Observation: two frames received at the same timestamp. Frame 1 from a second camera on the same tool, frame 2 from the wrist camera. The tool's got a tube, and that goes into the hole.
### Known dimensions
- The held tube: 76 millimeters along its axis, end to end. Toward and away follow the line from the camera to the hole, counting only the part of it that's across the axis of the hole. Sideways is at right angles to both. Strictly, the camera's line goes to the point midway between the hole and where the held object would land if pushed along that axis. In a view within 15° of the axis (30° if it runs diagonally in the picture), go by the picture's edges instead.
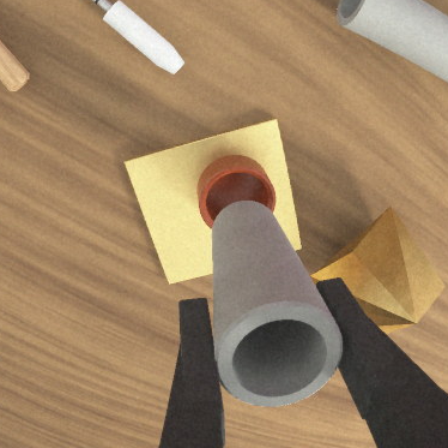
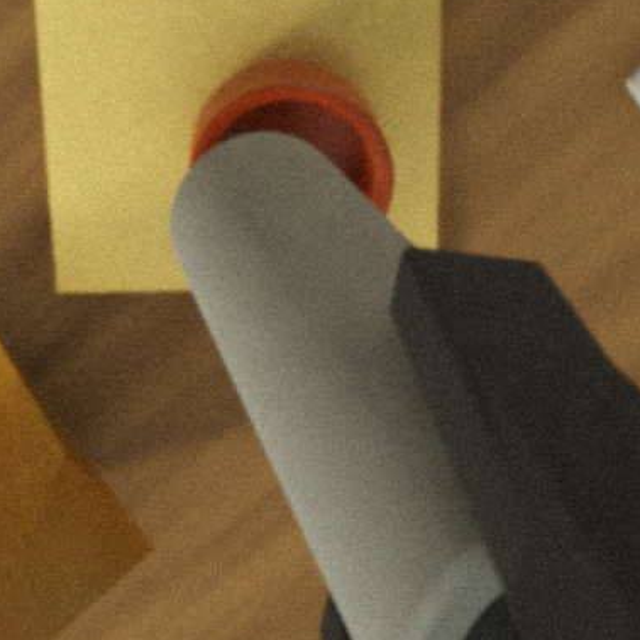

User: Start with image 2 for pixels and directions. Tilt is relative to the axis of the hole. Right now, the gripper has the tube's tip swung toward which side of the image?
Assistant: Left
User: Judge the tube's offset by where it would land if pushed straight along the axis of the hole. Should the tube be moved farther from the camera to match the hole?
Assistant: Yes
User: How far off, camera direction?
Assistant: 1 mm too close to the camera.
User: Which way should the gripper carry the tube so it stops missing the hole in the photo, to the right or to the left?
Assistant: It should carry it to the right.
